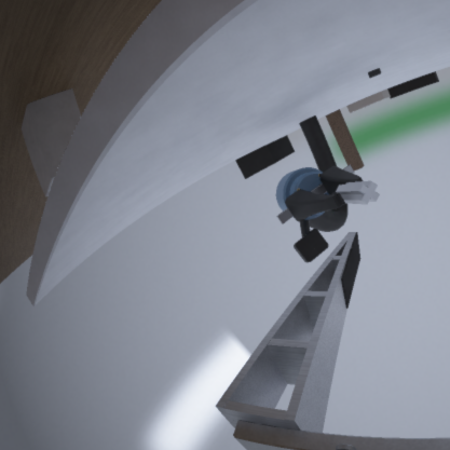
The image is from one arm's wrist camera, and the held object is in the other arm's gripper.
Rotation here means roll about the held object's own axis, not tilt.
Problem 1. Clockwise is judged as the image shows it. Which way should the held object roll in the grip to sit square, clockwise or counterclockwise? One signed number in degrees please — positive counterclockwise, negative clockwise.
-28
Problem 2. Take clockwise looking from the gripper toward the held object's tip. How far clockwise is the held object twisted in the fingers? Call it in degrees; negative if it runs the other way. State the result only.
28
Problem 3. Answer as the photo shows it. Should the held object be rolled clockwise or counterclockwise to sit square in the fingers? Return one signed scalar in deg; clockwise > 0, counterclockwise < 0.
28
